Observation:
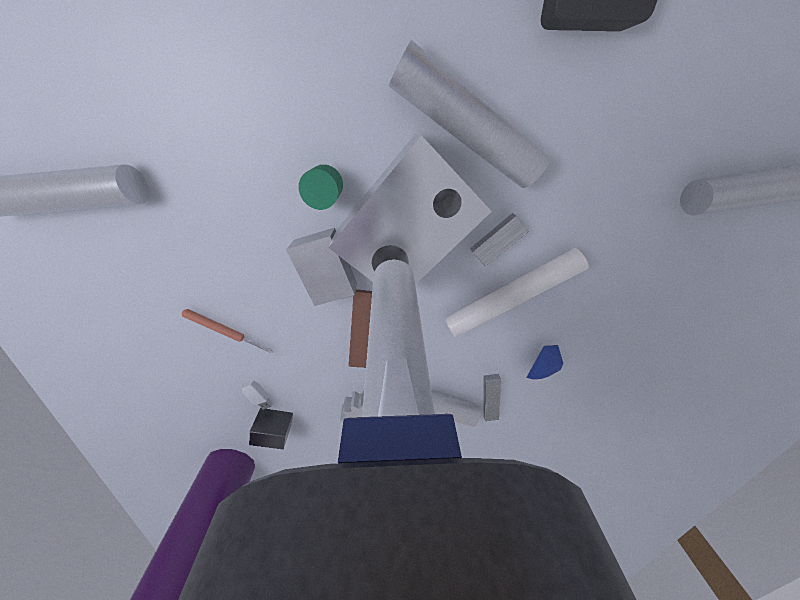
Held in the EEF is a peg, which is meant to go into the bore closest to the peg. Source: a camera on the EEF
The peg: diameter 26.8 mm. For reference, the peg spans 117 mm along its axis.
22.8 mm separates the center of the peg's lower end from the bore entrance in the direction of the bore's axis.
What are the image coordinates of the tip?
[393, 278]
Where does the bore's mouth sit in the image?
[390, 262]
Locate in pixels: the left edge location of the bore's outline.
[371, 263]
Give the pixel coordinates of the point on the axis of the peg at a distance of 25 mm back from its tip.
[394, 299]
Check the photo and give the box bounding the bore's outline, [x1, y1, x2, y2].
[371, 245, 408, 279]
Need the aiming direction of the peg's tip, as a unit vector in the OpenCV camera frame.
[-0.03, -0.55, 0.83]
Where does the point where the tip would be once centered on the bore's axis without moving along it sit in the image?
[390, 276]
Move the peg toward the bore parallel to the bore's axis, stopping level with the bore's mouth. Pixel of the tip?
[393, 264]
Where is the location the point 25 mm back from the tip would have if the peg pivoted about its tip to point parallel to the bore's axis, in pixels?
[394, 297]
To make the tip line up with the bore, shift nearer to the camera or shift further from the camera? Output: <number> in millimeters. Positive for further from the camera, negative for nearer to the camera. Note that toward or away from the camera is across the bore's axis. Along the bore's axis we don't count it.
-0.9
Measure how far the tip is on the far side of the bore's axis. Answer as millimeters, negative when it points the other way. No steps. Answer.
0.9
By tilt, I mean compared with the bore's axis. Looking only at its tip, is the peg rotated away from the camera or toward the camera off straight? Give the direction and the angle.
Toward the camera, 3°
